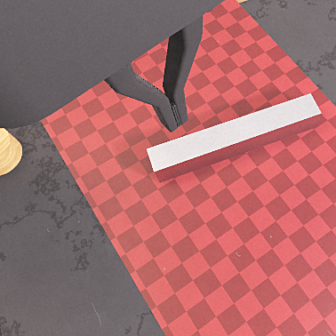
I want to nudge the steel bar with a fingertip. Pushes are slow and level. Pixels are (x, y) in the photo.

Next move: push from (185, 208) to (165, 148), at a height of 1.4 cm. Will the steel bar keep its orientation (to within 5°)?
No
